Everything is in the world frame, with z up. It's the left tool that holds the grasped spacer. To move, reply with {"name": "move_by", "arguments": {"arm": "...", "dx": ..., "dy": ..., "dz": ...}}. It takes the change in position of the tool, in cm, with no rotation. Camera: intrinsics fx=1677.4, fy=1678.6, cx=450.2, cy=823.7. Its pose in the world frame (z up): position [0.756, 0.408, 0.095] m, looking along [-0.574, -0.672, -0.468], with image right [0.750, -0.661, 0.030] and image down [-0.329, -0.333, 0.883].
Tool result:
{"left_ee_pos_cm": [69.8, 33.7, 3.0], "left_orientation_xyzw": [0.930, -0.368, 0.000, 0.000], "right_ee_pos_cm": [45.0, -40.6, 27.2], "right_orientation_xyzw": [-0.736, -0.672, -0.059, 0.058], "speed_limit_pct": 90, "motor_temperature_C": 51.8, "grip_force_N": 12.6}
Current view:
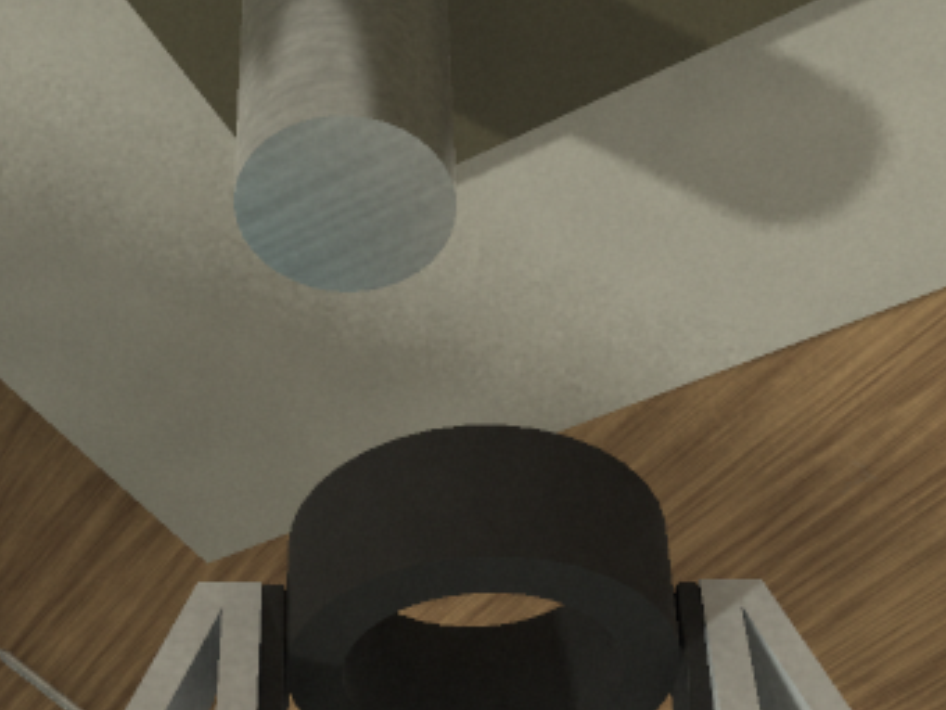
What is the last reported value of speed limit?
90%

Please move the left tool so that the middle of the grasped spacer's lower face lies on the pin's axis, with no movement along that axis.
{"name": "move_by", "arguments": {"arm": "left", "dx": -0.8, "dy": 0.4, "dz": 0.0}}

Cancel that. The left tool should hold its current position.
{"name": "move_by", "arguments": {"arm": "left", "dx": 0.0, "dy": 0.0, "dz": 0.0}}
